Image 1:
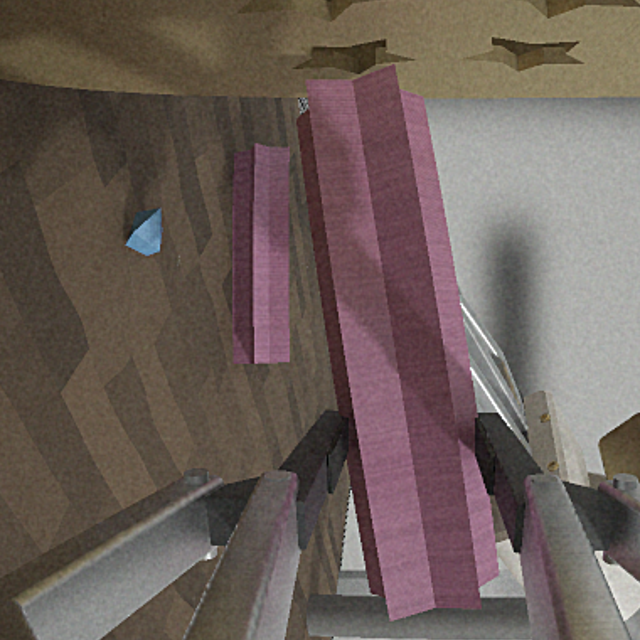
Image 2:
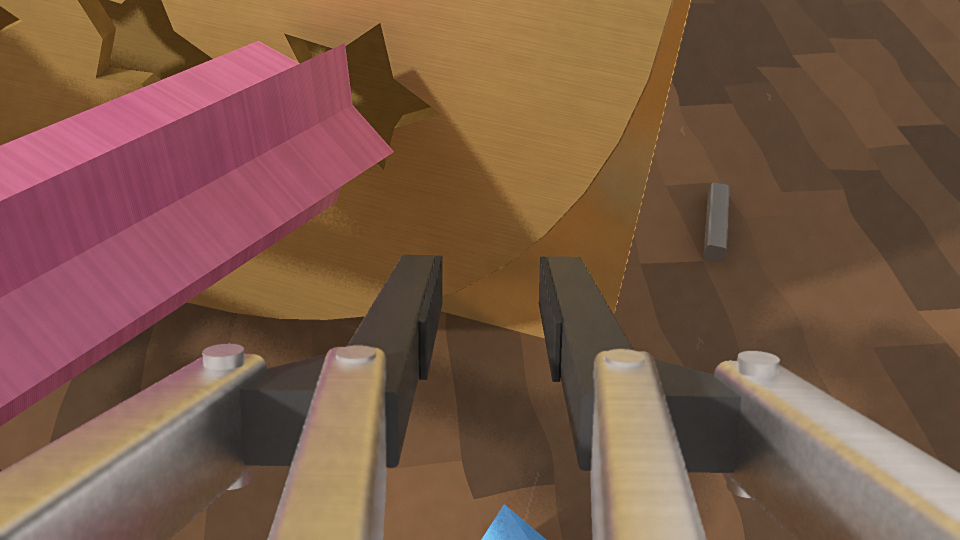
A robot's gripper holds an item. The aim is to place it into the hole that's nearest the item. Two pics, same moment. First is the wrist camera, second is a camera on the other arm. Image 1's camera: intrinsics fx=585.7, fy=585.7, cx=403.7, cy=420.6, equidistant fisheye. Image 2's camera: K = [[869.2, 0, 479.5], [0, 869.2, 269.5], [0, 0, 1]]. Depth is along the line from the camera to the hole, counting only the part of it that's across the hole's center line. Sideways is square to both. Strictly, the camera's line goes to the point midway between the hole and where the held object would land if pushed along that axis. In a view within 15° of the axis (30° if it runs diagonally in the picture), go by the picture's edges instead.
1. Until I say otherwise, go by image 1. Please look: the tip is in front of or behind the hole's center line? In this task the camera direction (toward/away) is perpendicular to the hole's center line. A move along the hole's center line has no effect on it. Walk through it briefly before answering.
Image 1: tip at (356, 97), hole at (350, 57)
Image 2: tip at (317, 117), hole at (356, 95)
Let g be the gap along the axis, d the offset away from image 1's camera, and s the offset to the right in image 1
s ≈ 1.5 mm
In image 1 it looks 11.4 mm out along the axis: 0.96 g + 0.29 d = 11.4
In image 2 it looks -3.6 mm across the axis (right is positive): 0.91 d - 0.42 s = -3.6
Solving: g = 12.9 mm, d = -3.3 mm
So: In front
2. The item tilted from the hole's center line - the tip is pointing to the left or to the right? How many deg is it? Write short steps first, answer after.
Tip at (356, 97)
50 mm back along its center line: (384, 270)
If it were straight, that would be at (363, 274)
The difference has a component of 20.4 px to the right
At about 3.76 px/mm, that's 20.4 / 3.76 = 5.4 mm
Its back end leans asin(5.4 / 50) = 6° that way, so its tip points to the left
So: 6° left
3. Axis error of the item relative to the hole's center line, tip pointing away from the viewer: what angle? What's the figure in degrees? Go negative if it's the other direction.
15
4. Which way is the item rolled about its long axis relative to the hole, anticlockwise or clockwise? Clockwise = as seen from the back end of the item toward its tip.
Clockwise
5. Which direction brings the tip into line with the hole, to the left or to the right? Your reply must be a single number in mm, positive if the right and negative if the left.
-1.5
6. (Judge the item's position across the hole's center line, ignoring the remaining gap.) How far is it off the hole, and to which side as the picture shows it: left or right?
1.5 mm to the right
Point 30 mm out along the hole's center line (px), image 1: (353, 158)
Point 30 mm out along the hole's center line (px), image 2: (295, 176)
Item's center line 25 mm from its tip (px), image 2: (230, 164)
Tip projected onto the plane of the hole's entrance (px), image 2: (342, 85)
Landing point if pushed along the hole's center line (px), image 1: (355, 54)
